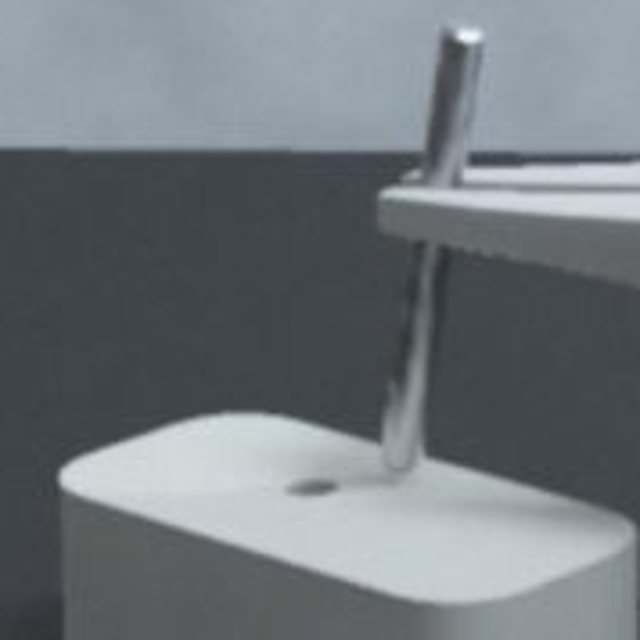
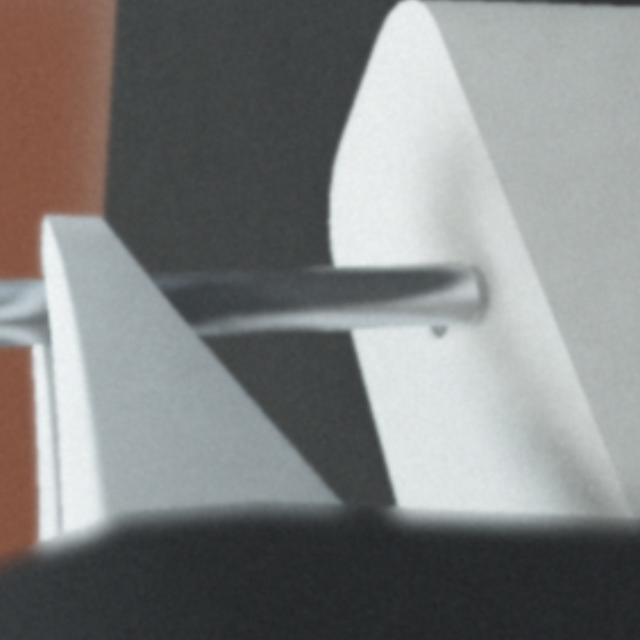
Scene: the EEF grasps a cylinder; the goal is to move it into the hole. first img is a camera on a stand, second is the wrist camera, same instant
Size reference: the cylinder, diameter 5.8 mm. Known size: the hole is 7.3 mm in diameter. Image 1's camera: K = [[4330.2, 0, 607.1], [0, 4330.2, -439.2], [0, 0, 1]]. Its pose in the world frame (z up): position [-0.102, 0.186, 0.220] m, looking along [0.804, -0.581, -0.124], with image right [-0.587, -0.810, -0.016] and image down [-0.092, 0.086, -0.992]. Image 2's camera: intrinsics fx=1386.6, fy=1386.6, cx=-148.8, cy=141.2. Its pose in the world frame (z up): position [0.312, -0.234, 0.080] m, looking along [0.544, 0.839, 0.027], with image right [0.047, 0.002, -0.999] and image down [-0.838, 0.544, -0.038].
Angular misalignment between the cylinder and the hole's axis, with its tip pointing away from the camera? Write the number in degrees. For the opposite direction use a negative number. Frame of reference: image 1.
4
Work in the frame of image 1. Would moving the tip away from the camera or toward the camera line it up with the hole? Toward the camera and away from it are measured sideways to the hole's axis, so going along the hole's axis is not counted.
toward
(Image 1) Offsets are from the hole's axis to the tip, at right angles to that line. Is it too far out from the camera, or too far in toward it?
Too far out from the camera, 1.9 mm.
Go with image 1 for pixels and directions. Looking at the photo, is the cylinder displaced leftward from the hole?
No
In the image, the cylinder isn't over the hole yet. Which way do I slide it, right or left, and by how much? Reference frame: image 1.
Left, 12.0 mm
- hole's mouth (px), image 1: (311, 487)
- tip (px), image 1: (400, 466)
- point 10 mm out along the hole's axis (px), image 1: (309, 415)
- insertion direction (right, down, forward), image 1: [0.02, 0.99, 0.12]
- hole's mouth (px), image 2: (435, 300)
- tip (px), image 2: (468, 292)
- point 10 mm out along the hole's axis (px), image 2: (335, 296)
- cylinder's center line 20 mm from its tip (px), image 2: (260, 301)
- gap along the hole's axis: 1.8 mm
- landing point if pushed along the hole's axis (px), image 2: (488, 293)
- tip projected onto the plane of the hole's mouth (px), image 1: (400, 479)
